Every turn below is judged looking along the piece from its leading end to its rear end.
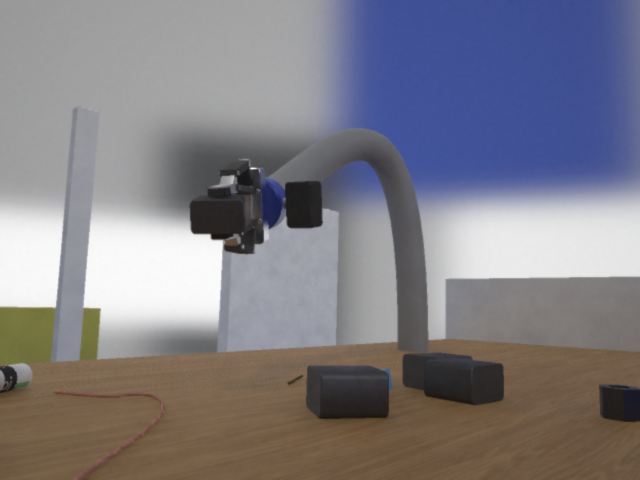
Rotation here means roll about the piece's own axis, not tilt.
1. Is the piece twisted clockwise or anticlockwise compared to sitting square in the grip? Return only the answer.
Clockwise
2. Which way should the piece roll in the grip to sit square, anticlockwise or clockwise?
Anticlockwise
